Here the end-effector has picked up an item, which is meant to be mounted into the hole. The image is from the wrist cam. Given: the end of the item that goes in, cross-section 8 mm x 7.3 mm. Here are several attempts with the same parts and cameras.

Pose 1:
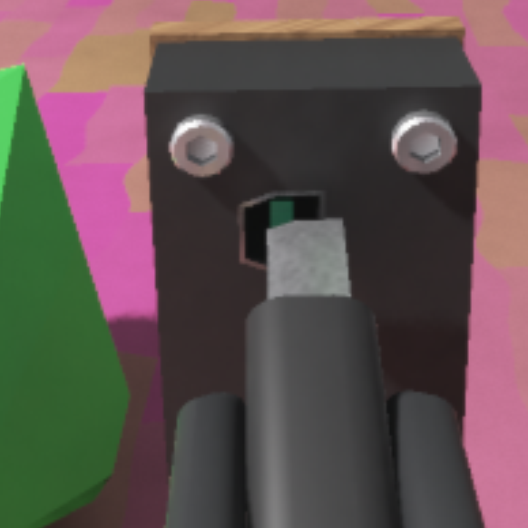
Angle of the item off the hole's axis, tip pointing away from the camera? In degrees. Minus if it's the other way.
-16

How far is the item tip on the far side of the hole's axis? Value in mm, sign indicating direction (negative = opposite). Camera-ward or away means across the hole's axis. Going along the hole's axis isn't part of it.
0.1
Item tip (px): [304, 247]
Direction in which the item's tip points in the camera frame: [0.01, -0.60, 0.80]
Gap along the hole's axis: 2.9 mm

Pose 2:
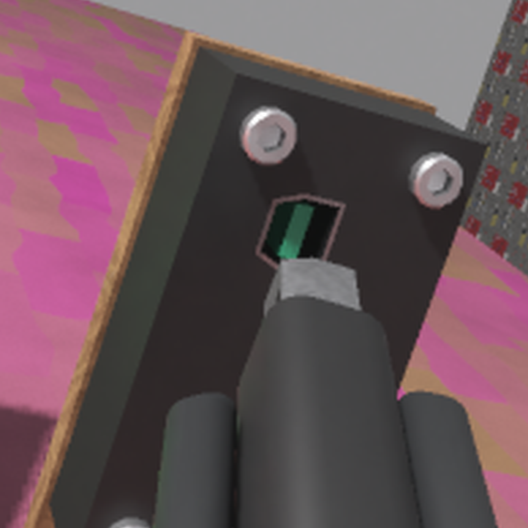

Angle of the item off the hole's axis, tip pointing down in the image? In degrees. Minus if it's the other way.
-7

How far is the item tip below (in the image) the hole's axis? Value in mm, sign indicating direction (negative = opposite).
1.2

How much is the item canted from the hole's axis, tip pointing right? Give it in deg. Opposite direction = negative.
18
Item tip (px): [306, 291]
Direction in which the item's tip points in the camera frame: [0.03, -0.35, 0.94]
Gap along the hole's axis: 12.0 mm

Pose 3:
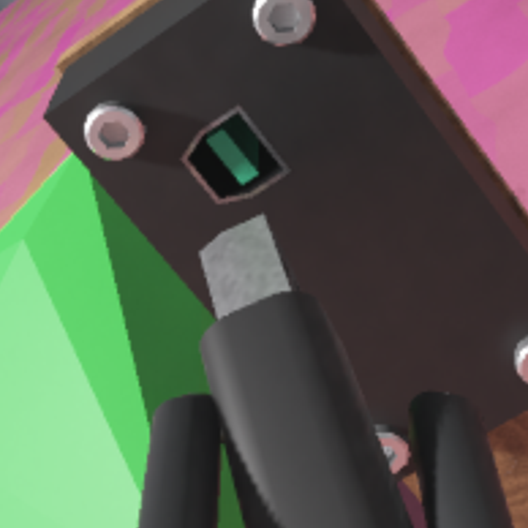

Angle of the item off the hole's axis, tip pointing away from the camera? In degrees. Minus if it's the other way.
-15

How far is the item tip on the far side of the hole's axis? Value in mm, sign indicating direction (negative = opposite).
5.2

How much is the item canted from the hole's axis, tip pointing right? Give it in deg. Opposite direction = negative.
-14
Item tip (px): [243, 252]
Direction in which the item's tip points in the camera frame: [-0.22, -0.57, 0.79]
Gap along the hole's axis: 10.1 mm

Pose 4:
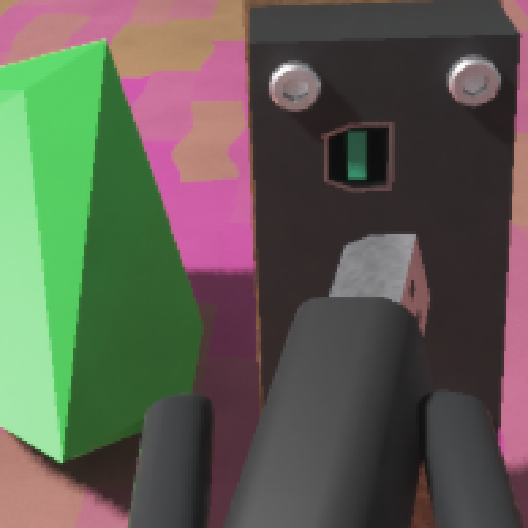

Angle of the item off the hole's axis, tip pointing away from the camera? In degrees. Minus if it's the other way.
-7

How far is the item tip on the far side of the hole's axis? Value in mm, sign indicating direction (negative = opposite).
-2.1

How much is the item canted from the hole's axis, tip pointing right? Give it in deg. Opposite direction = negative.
17
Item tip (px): [386, 265]
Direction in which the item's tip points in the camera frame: [0.28, -0.50, 0.82]
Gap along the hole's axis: 30.0 mm
